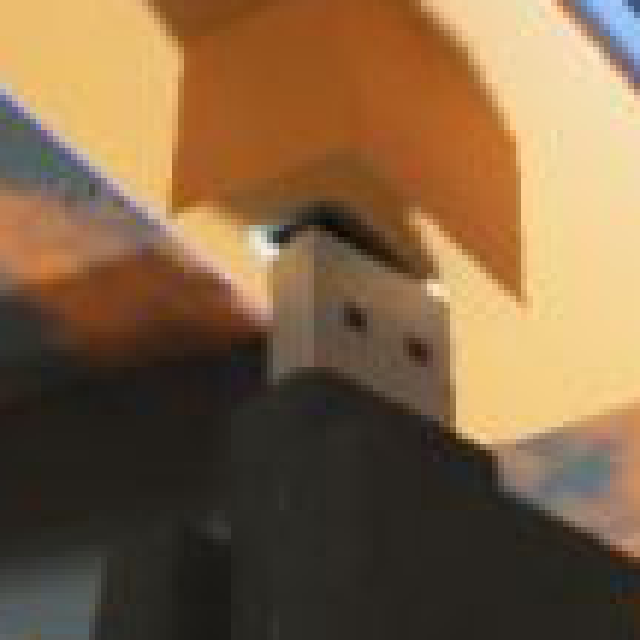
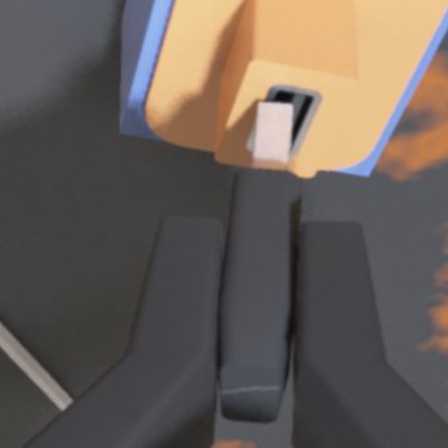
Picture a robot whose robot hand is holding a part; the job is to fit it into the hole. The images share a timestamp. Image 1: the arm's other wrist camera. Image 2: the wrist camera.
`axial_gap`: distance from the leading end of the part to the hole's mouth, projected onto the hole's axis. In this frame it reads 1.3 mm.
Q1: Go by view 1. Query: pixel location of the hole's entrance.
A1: [351, 272]

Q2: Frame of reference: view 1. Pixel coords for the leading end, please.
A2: [359, 278]

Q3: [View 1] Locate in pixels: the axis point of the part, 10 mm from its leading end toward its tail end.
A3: [364, 408]

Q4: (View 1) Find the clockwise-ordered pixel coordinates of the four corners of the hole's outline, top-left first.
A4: [262, 236], [328, 209], [436, 306], [372, 329]

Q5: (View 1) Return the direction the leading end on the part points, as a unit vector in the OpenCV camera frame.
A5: [-0.06, -0.68, 0.73]

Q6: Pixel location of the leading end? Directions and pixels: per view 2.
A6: [274, 131]

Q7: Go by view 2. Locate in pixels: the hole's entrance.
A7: [283, 122]

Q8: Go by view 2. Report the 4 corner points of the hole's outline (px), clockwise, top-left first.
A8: [277, 88], [315, 95], [289, 153], [253, 147]

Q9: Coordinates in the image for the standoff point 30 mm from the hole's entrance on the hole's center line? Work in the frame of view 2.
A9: [279, 333]

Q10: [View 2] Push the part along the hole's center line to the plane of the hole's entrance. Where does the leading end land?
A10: [274, 123]

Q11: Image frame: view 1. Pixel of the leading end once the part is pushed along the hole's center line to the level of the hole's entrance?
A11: [359, 261]

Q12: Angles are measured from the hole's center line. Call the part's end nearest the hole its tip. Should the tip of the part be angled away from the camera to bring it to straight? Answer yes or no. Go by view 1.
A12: no

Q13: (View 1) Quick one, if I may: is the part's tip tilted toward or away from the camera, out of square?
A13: Away

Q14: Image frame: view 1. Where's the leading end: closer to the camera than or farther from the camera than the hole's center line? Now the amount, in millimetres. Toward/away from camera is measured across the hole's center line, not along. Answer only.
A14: closer, 1.2 mm

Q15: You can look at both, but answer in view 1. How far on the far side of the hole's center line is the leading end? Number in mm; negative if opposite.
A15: -1.2

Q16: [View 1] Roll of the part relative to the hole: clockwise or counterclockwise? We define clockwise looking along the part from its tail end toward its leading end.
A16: counterclockwise

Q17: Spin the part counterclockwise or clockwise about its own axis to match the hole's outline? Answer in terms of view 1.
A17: clockwise
